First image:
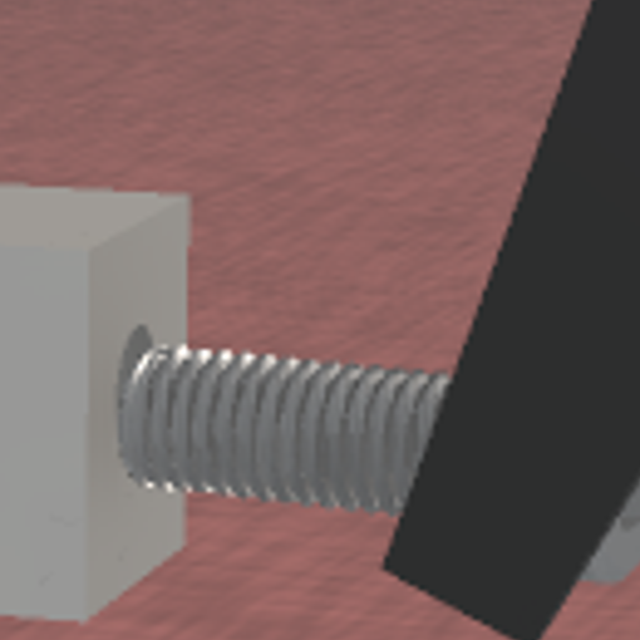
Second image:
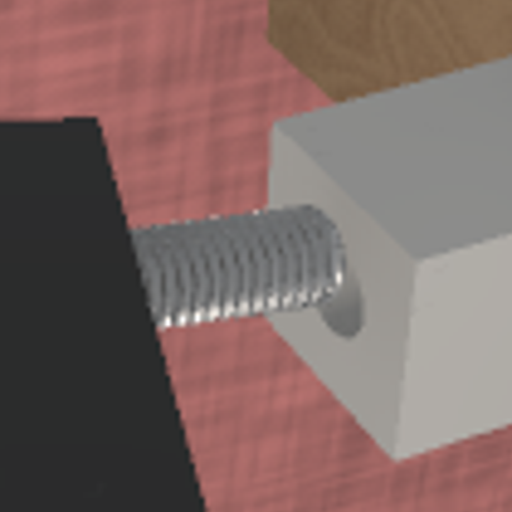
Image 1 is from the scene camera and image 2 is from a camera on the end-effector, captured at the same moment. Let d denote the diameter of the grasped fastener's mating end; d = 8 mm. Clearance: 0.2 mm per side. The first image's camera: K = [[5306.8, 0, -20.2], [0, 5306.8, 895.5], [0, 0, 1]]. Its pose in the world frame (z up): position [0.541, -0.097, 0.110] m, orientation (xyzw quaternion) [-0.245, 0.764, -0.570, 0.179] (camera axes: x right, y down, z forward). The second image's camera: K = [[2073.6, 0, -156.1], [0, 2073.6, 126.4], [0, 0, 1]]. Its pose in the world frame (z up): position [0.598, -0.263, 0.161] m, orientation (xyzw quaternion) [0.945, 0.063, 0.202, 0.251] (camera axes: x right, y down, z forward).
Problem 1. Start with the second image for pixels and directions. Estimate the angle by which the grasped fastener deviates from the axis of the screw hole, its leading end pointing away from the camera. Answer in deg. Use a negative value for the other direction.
7
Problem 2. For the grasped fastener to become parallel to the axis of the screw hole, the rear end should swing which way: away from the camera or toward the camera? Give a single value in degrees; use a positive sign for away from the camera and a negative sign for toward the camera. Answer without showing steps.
7
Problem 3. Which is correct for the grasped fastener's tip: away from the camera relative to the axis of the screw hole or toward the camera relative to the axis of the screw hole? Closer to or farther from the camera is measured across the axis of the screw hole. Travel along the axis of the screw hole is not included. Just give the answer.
toward
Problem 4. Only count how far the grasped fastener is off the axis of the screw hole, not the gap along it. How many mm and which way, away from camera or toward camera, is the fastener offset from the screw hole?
3 mm toward the camera.
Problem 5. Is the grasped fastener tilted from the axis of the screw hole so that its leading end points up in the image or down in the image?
down
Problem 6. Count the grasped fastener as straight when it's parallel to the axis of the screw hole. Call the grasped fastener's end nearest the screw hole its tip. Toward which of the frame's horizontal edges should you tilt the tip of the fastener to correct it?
Toward the top edge
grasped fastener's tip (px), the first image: (148, 415)
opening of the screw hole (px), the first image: (136, 401)
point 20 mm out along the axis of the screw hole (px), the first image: (491, 425)
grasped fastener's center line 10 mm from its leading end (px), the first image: (315, 433)
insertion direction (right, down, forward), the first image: [-0.95, -0.09, 0.29]
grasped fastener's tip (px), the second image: (317, 255)
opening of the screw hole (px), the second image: (334, 287)
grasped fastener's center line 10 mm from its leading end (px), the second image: (204, 270)
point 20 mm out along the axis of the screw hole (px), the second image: (103, 356)
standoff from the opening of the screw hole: 2 mm
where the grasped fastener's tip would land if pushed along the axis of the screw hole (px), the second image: (337, 249)
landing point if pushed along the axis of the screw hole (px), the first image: (117, 413)
